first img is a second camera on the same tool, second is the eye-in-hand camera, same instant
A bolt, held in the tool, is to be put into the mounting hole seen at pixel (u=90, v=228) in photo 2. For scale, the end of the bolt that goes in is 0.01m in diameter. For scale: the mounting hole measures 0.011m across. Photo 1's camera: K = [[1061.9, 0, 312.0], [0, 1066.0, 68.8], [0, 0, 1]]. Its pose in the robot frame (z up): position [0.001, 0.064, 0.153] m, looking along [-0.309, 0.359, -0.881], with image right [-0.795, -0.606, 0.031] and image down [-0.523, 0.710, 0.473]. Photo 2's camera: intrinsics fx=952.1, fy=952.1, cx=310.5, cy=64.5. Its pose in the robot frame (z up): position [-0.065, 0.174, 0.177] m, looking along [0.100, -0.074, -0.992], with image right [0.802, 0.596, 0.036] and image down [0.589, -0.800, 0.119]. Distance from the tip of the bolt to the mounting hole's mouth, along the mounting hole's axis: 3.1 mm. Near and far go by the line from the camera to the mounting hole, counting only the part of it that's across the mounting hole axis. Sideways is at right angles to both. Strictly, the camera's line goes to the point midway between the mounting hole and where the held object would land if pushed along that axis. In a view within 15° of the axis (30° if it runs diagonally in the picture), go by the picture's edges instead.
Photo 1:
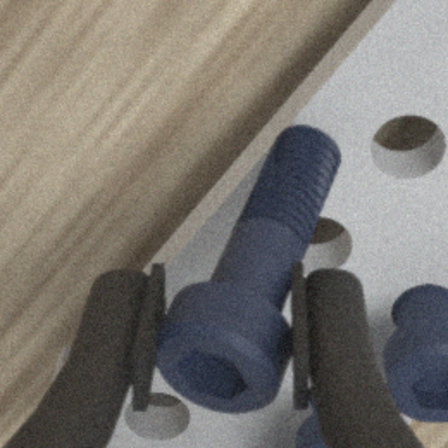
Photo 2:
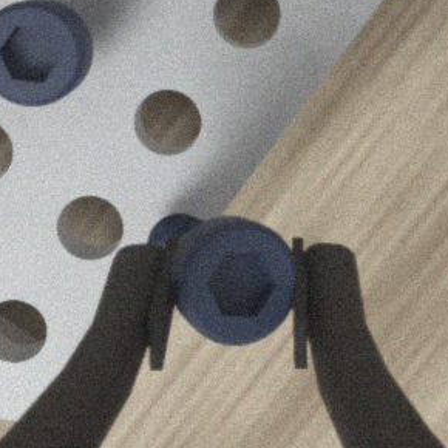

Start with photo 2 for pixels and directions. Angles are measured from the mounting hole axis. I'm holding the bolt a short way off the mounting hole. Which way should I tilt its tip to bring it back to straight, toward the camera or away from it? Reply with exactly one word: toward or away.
toward
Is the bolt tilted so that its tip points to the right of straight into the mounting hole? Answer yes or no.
no
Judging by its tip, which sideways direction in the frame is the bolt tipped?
Left
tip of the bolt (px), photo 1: (308, 150)
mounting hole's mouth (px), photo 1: (408, 147)
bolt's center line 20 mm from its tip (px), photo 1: (264, 251)
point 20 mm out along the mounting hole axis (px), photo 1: (425, 231)
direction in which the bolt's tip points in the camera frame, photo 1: [0.27, -0.58, 0.76]
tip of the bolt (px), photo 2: (177, 242)
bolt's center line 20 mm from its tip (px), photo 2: (205, 261)
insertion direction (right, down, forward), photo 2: [-0.04, -0.12, 0.99]
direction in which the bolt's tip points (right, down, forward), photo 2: [-0.34, 0.04, 0.94]
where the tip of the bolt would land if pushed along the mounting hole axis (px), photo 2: (179, 236)
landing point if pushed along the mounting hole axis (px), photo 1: (307, 138)
